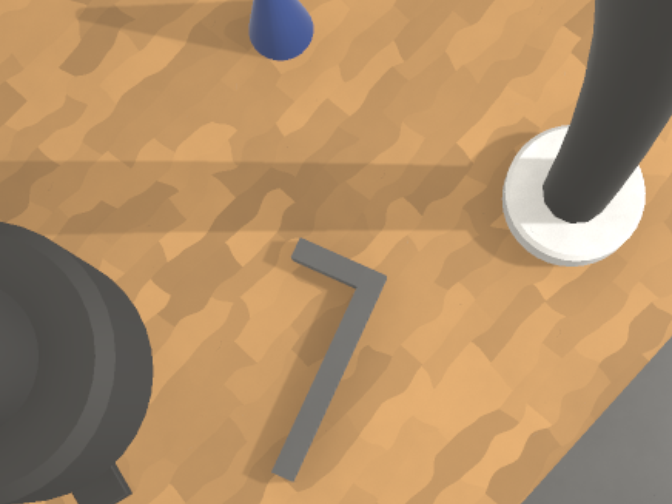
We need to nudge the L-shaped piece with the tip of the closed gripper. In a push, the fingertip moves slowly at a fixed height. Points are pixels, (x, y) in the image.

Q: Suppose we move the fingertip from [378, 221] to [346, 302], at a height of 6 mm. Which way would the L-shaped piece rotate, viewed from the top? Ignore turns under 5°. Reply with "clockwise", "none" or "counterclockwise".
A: none
